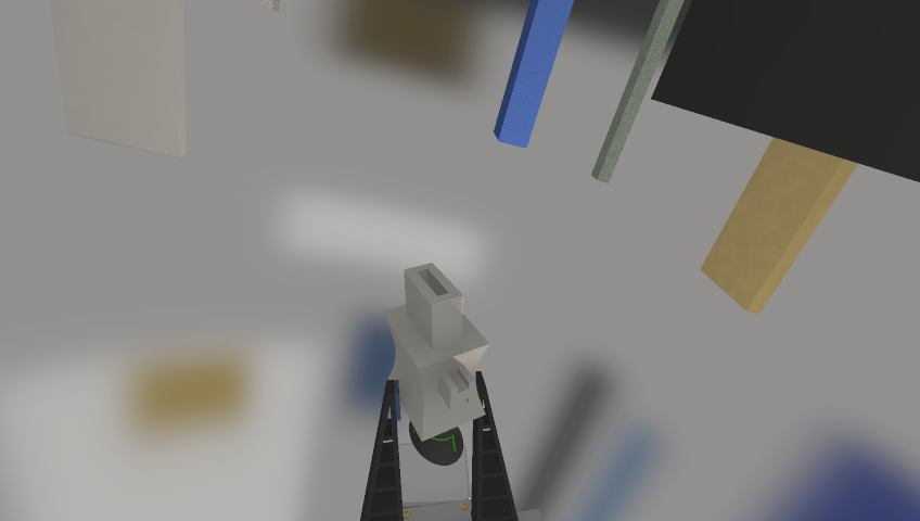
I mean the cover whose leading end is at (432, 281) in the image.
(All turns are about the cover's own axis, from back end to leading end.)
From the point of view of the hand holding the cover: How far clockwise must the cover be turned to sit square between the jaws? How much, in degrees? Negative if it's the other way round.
-19

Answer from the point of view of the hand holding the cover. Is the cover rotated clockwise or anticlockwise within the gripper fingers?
Clockwise

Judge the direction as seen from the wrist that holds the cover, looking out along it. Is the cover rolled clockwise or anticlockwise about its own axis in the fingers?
Clockwise

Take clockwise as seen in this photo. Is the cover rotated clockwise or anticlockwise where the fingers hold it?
Anticlockwise
